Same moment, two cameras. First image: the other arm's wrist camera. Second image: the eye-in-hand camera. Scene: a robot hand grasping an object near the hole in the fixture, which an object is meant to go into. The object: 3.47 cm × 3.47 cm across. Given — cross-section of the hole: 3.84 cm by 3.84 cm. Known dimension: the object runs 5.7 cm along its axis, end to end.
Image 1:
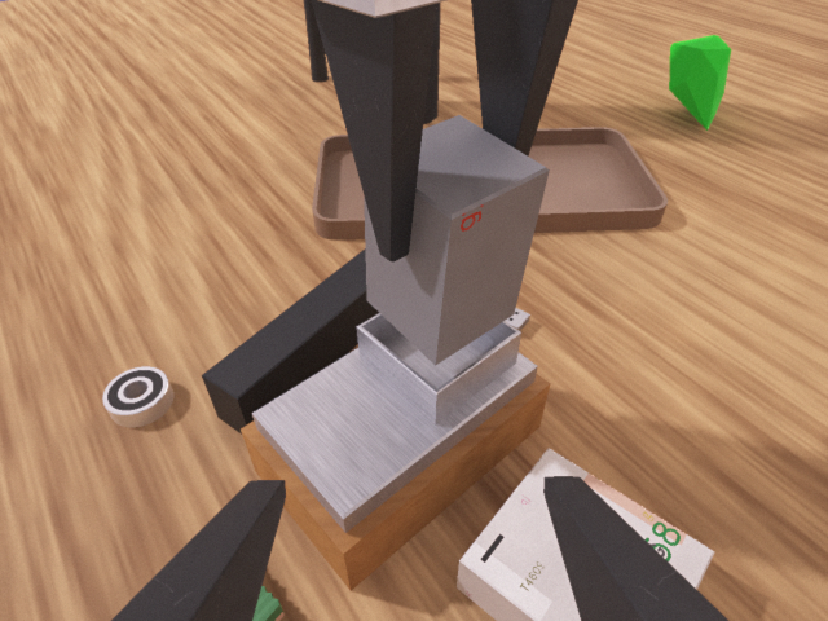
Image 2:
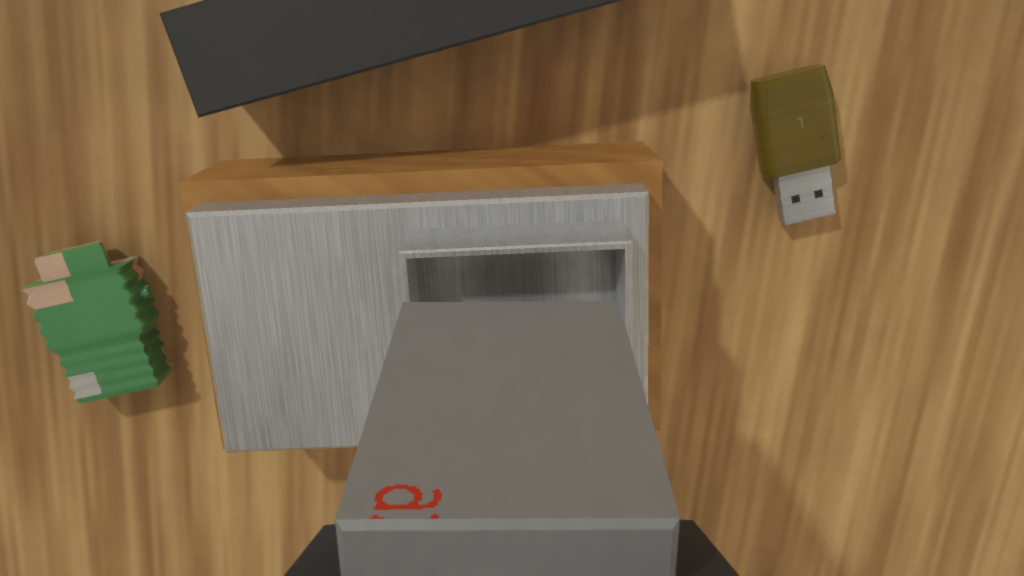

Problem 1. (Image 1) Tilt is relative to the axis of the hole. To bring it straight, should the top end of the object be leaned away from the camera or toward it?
Lean it 4 degrees away from the camera.

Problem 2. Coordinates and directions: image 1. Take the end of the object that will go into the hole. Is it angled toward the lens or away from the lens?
Away from the lens

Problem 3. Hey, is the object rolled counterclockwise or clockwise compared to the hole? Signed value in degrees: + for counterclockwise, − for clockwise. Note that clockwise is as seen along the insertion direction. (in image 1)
-2

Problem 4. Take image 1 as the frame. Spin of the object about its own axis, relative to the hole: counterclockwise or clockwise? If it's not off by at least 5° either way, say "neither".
neither

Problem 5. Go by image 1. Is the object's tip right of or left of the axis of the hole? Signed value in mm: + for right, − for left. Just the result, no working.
0

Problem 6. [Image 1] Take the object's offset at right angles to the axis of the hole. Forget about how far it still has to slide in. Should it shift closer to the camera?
No

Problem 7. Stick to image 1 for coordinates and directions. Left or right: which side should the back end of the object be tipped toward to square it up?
Left

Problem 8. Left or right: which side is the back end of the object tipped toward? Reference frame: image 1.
Right

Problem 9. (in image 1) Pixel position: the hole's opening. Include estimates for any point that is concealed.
[438, 328]

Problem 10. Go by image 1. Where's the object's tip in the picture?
[440, 309]

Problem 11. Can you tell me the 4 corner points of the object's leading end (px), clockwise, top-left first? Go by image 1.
[370, 302], [443, 262], [510, 315], [435, 364]

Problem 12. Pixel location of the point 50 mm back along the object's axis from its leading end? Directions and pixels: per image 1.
[453, 182]

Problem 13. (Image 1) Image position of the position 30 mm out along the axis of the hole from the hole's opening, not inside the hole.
[441, 261]

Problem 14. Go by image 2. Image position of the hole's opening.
[520, 355]

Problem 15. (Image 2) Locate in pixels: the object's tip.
[511, 393]

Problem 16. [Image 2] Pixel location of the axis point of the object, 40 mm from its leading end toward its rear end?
[509, 550]

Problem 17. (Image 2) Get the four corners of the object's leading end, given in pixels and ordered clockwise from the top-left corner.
[408, 304], [612, 303], [605, 475], [418, 476]

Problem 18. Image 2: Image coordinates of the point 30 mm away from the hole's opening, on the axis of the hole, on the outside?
[522, 432]

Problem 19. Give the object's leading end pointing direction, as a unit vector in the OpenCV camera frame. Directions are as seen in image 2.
[0.00, -0.38, 0.93]

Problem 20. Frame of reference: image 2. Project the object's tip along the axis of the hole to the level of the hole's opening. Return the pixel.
[511, 366]

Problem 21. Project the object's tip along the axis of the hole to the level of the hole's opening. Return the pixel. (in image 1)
[439, 334]
